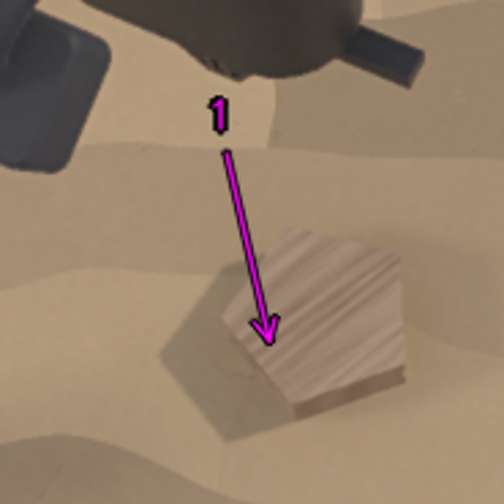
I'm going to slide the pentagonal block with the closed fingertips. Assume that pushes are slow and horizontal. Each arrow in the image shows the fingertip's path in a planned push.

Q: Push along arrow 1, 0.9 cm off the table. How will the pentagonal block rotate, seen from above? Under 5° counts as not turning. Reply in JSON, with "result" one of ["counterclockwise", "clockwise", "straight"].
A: {"result": "counterclockwise"}
